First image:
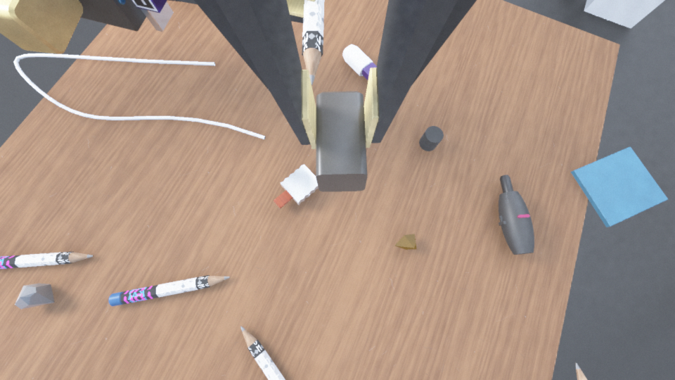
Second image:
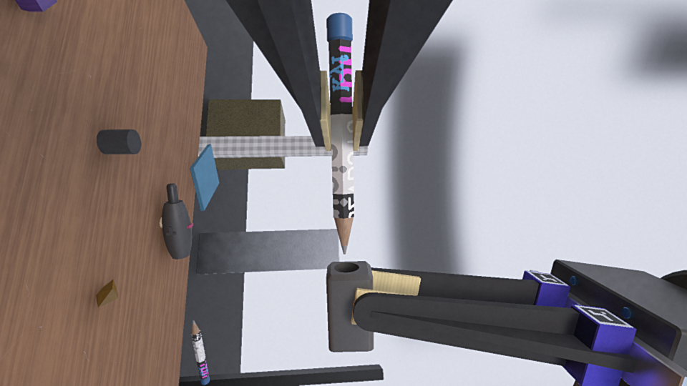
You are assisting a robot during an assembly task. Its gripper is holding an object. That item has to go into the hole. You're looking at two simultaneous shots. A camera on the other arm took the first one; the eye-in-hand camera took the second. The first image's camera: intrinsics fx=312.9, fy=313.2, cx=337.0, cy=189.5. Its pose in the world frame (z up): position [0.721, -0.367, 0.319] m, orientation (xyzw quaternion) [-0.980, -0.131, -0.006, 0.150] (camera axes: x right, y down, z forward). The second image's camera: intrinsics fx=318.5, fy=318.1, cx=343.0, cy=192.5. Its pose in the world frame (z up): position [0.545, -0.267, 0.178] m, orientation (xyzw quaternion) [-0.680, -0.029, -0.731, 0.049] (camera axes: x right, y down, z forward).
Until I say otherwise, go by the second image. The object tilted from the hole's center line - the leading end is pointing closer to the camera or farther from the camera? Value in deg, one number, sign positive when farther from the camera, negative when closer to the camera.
-1.4
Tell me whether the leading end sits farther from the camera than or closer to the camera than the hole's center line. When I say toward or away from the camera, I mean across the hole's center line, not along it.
Closer
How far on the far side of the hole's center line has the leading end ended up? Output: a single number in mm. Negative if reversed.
-13.9
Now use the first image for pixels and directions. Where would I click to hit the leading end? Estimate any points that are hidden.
(311, 84)
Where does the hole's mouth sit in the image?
(340, 104)
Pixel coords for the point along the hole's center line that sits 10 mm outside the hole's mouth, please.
(339, 86)
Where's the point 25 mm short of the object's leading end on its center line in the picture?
(312, 42)
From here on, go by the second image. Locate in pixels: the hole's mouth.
(346, 267)
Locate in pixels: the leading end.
(344, 254)
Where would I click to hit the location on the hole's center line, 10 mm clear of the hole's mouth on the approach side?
(346, 248)
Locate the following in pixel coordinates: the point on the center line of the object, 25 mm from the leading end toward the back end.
(343, 199)
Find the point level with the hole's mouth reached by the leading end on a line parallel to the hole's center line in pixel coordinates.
(345, 279)
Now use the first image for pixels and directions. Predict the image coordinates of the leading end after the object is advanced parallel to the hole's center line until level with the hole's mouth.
(311, 106)
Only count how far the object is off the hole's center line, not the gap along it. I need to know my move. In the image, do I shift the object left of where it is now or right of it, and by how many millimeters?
Right of it, 13.8 mm
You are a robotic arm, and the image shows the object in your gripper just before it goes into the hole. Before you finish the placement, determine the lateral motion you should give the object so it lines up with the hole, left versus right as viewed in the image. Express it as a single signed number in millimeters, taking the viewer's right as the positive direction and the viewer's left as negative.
+13.8 mm
